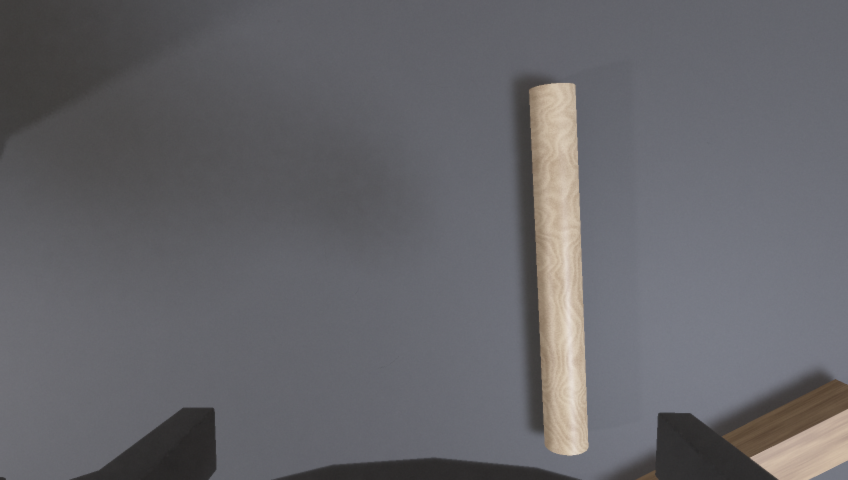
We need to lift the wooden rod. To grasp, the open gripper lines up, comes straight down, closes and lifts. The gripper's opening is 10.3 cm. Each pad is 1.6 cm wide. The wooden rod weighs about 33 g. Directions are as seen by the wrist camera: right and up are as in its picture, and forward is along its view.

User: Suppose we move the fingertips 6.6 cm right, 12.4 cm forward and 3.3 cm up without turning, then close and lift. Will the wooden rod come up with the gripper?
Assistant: Yes.

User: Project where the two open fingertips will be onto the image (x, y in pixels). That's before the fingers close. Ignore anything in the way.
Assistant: (460, 270) and (679, 271)
